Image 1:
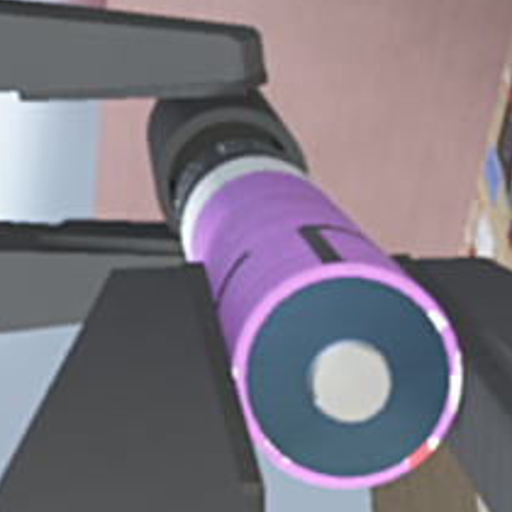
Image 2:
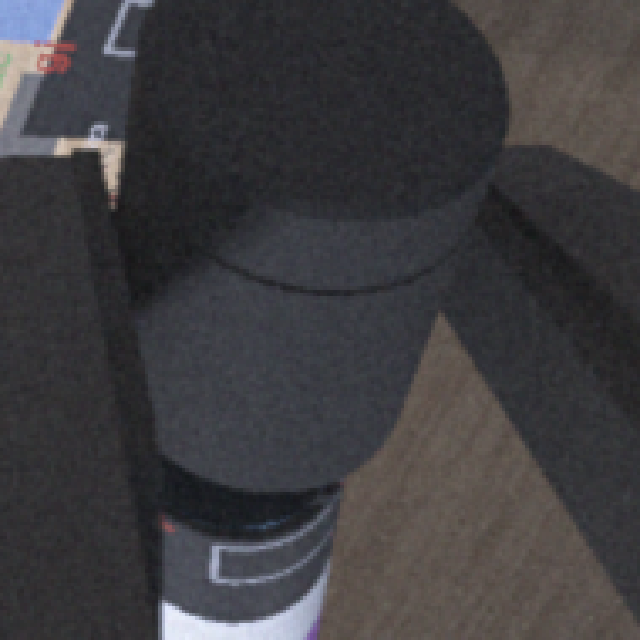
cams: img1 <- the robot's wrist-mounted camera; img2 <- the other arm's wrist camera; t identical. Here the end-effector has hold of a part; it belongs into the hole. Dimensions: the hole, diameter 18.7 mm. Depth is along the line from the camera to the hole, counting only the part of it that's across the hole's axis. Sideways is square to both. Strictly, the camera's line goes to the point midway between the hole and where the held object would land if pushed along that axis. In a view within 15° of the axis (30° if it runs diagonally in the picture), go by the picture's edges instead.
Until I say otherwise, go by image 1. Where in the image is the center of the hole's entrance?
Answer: [232, 183]
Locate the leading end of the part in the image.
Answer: [241, 205]
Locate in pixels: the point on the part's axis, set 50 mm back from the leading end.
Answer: [311, 319]
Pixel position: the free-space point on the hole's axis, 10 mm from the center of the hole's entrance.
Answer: [240, 203]
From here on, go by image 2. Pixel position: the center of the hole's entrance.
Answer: [251, 344]
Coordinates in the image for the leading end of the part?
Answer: [230, 423]
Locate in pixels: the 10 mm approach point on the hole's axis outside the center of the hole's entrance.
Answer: [232, 416]
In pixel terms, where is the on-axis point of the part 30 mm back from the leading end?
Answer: [216, 595]
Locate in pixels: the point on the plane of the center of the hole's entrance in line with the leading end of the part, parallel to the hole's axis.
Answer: [251, 343]
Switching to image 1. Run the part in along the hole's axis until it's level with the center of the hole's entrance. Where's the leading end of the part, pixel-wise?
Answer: [232, 183]
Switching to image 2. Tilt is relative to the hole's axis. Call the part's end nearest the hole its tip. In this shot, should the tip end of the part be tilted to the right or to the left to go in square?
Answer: It should be tilted to the right.
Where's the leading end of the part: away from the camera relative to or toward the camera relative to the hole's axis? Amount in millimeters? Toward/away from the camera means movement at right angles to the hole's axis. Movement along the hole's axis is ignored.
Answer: 0 mm
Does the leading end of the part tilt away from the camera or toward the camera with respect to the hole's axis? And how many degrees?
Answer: toward, 3°
